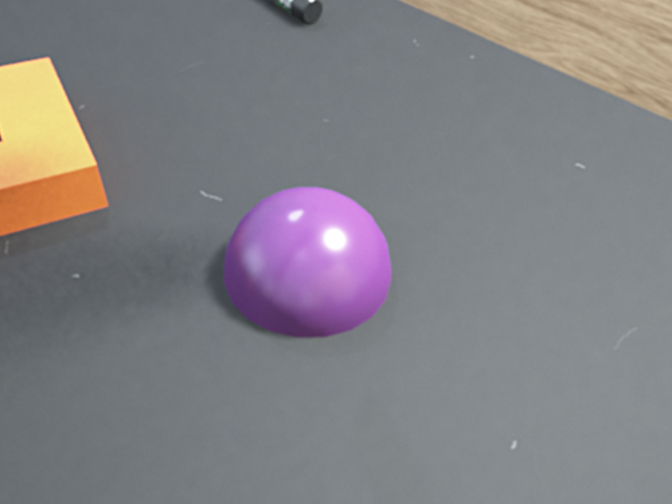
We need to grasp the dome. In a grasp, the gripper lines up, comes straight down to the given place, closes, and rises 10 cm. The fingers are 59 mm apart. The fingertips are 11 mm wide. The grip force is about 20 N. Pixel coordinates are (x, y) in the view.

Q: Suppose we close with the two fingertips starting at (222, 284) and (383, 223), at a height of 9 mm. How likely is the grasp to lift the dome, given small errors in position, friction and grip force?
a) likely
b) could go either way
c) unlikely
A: a
